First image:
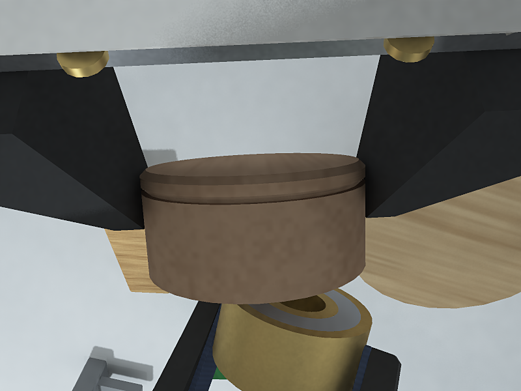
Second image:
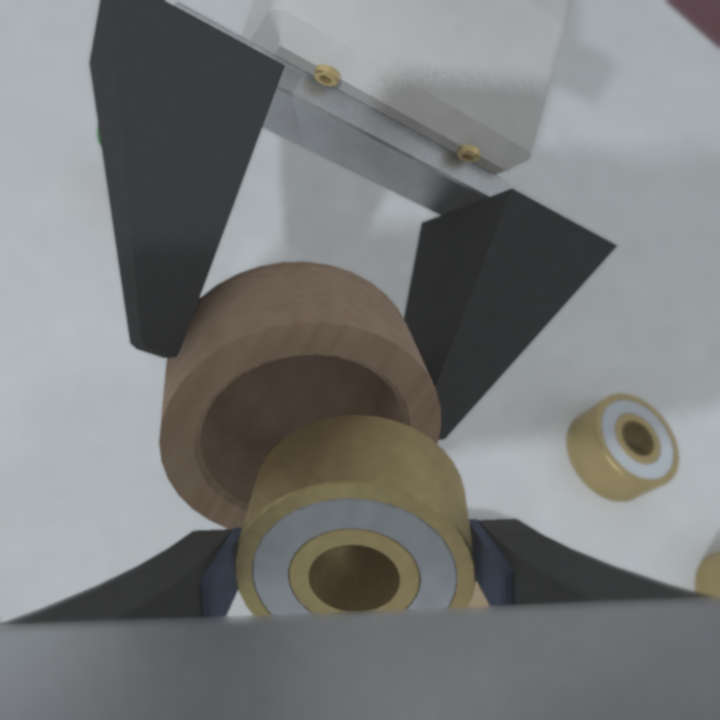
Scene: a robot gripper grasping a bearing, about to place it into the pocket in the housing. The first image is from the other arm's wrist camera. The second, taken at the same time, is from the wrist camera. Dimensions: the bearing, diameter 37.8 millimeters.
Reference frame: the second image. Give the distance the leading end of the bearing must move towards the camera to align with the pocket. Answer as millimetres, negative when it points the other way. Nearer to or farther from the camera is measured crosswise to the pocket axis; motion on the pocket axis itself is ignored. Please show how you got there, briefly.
The second image: leading end at (359, 504), pocket at (305, 442)
The first image: leading end at (298, 298), pocket at (257, 258)
Let g be the gap along the axis, d the offset away from the second image's camera, and s the offset to the right in the second image
s ≈ 7.4 mm
In the second image it looks 12.5 mm out along the axis: 0.67 g + 0.75 d - 0.03 s = 12.5
In the first image it looks 10.6 mm out along the axis: 0.95 g - 0.26 d + 0.19 s = 10.6
Solving: g = 11.5 mm, d = 6.7 mm
Answer: 6.7
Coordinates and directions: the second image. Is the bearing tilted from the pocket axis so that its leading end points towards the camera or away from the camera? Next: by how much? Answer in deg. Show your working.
Leading end at (359, 504)
10 mm back along its center line: (356, 543)
If it were straight, that would be at (370, 548)
The difference has a component of 5.9 px towards the camera
At about 3.91 px/mm, that's 5.9 / 3.91 = 1.5 mm
Its back end leans asin(1.5 / 10) = 9° that way, so its leading end points away from the camera
Answer: away, 9 degrees
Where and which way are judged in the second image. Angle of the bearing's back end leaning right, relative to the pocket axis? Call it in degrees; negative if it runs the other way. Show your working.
Leading end at (359, 504)
10 mm back along its center line: (356, 543)
If it were straight, that would be at (370, 548)
The difference has a component of 12.3 px left
At about 6.0 px/mm, that's 12.3 / 6.0 = 2.1 mm
Its back end leans asin(2.1 / 10) = 12° that way, so its leading end points right
Answer: -12
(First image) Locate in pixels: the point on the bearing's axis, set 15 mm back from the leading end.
(285, 351)
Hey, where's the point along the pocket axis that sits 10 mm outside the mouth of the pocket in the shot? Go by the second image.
(311, 480)
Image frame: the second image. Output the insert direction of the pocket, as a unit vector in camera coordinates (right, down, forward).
[-0.18, -0.57, 0.80]
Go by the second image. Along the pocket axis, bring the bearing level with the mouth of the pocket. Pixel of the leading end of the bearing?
(349, 460)
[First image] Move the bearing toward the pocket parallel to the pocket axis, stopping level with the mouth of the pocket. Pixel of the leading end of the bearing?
(296, 255)
